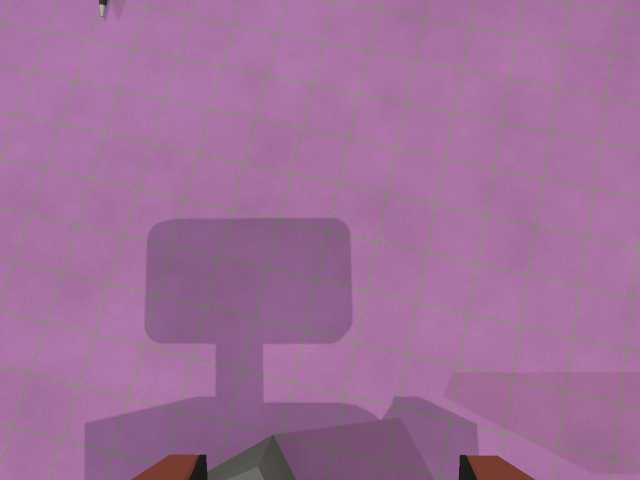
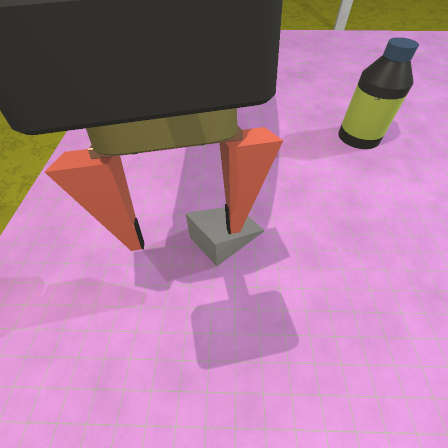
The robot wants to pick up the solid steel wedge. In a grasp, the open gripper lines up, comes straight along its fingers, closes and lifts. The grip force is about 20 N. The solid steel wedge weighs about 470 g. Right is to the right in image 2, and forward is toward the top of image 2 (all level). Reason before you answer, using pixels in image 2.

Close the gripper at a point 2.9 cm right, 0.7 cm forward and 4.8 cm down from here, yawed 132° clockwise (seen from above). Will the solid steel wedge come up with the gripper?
Open fingertips: (207, 290) and (241, 237)
Their height above the table: 1.8 cm
Way in: a finger hits the solid steel wedge at (243, 236).
Answer: No.
